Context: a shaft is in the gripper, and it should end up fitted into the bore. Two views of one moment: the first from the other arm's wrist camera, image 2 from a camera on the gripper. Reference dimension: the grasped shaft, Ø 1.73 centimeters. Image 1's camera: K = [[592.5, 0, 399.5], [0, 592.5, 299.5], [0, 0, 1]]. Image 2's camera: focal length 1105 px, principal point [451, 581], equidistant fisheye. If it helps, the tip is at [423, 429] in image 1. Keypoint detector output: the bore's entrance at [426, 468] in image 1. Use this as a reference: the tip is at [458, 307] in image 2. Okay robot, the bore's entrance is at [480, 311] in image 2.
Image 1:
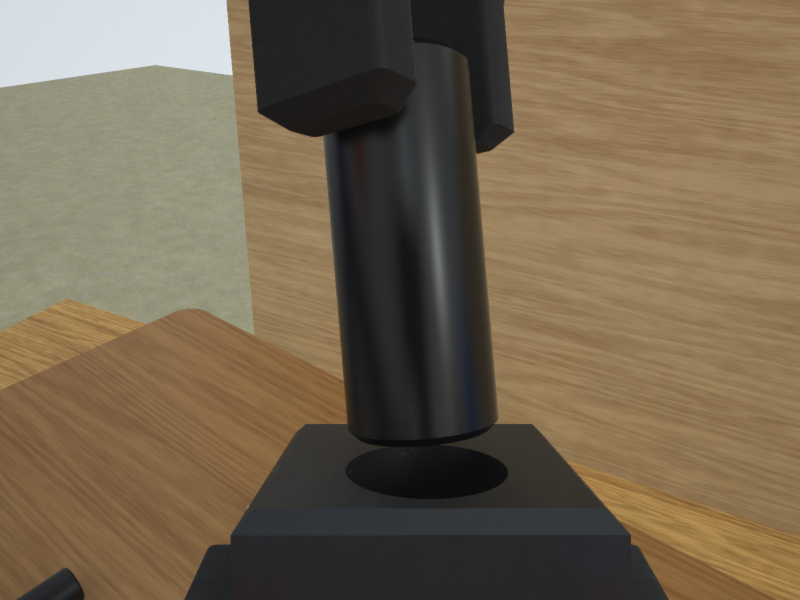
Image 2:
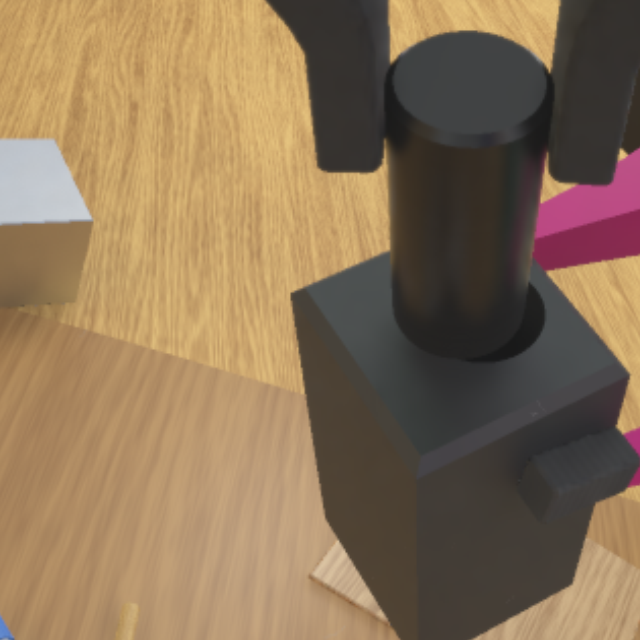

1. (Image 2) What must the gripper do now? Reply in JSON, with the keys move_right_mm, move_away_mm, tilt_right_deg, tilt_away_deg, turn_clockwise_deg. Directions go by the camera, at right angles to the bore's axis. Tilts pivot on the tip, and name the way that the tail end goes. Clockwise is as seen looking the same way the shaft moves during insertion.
{"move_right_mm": 3.0, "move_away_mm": 2.2, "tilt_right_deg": 0, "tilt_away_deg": 6, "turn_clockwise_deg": 0}
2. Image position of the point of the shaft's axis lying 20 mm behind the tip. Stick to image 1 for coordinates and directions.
[408, 256]
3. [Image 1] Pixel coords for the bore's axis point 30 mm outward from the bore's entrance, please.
[426, 191]
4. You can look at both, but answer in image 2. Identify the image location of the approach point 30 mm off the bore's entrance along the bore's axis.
[492, 147]
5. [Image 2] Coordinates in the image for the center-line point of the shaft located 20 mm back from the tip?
[463, 212]
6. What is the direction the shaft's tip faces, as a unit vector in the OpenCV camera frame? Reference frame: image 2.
[-0.02, 0.34, 0.94]
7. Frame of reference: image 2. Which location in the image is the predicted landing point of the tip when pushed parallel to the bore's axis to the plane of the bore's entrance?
[457, 322]
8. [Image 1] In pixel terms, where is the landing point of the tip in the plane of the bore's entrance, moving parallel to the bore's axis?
[423, 457]
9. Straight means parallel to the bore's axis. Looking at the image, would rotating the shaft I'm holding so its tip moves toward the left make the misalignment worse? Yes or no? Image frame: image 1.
No
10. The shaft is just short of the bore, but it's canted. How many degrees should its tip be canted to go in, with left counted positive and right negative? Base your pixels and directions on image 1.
+5°
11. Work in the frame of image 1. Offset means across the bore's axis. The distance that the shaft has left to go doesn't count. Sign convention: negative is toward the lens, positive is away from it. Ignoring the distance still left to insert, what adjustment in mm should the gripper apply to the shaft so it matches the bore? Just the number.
-3.7
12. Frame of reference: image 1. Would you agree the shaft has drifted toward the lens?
No
